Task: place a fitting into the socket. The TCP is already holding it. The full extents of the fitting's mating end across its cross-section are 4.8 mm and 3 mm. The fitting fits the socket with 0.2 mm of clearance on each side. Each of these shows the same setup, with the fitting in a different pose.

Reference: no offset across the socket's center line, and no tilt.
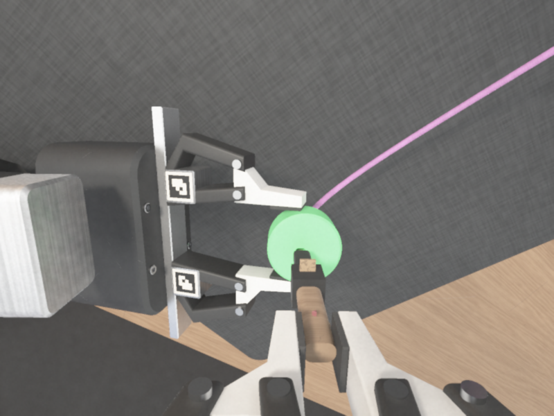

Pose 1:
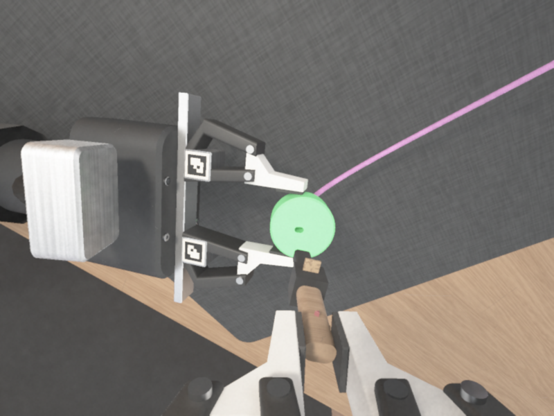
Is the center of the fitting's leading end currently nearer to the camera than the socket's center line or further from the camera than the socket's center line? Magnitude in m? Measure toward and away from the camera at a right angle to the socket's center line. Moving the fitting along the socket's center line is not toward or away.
0.003 m further
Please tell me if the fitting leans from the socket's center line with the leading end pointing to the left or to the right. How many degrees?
0 degrees

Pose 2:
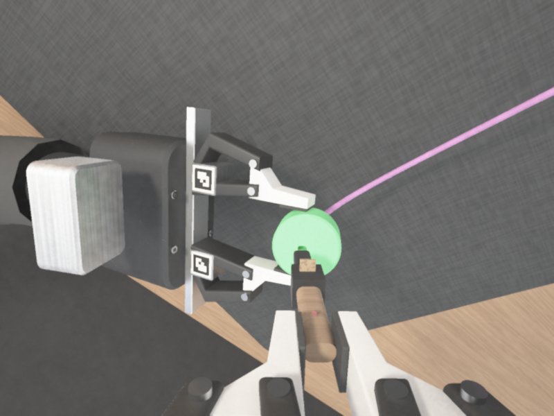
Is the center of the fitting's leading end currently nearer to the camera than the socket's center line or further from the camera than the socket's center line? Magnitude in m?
0.004 m nearer
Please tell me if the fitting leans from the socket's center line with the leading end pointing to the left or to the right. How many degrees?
9 degrees left

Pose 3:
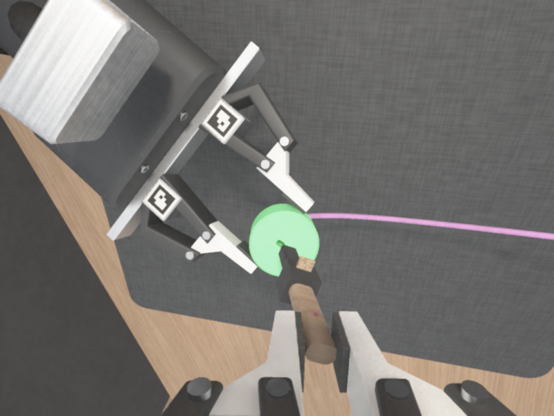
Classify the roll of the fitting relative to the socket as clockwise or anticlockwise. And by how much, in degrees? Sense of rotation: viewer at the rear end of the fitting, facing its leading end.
19 degrees anticlockwise
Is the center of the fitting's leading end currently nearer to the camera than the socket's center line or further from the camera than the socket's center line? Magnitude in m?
0.002 m nearer
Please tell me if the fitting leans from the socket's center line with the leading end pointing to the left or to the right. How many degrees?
5 degrees left
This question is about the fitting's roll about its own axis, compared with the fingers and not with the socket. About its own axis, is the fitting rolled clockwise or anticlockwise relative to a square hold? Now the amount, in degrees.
21 degrees clockwise

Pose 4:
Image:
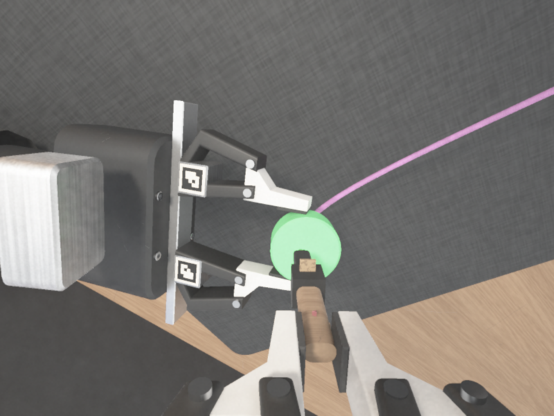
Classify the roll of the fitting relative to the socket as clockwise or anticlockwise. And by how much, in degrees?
6 degrees anticlockwise
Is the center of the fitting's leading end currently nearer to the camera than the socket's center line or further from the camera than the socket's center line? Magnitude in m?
0.004 m nearer
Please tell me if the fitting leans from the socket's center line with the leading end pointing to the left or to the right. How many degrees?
0 degrees
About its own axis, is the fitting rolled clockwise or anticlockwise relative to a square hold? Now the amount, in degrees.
0 degrees

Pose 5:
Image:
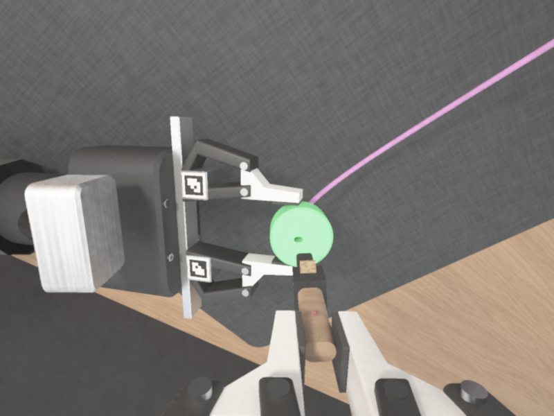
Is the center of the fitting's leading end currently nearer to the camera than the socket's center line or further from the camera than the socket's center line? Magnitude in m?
0.003 m nearer
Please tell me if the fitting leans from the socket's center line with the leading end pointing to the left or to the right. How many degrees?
2 degrees right
